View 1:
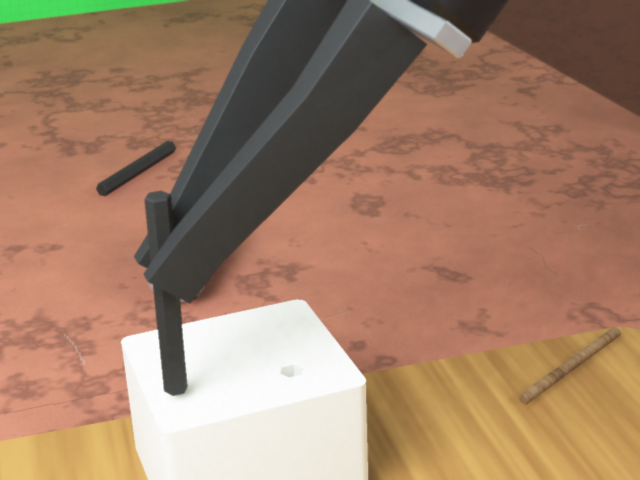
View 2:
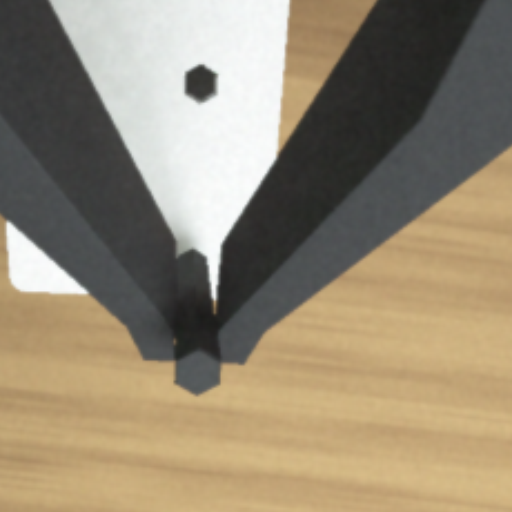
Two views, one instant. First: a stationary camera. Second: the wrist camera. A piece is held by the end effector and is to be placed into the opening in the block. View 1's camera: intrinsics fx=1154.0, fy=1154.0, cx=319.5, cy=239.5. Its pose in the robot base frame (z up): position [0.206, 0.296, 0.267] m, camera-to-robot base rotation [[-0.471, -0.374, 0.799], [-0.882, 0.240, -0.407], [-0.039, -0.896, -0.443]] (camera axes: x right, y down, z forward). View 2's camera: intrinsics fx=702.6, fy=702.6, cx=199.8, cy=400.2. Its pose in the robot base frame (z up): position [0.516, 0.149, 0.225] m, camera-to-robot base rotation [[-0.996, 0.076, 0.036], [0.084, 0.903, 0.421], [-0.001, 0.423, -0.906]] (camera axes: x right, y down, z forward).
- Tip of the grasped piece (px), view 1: (175, 390)
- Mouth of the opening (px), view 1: (291, 370)
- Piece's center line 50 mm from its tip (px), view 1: (163, 259)
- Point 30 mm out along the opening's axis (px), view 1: (287, 295)
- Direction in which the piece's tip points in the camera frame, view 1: [0.02, 0.89, 0.46]
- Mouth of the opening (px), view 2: (200, 83)
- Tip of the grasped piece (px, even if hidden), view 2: (192, 264)
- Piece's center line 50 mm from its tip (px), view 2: (195, 327)
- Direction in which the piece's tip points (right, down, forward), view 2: [-0.02, -0.41, 0.91]
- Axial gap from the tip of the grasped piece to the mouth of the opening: 3.0 mm
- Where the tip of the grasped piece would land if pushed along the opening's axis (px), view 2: (192, 261)
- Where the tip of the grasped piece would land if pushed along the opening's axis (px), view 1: (176, 397)
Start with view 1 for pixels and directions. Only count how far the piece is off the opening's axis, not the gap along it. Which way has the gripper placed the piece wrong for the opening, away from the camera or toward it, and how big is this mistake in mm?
Toward the camera, 10.0 mm.
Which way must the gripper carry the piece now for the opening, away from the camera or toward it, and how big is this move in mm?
Away from the camera, 10.0 mm.
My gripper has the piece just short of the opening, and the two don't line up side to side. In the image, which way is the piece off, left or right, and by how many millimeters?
Left, 40.1 mm
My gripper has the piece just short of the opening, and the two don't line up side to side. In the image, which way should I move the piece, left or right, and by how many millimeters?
Right, 40.1 mm
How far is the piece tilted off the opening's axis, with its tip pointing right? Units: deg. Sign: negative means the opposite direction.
-1
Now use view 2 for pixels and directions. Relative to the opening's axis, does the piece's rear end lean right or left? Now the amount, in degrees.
Right, 1 degree
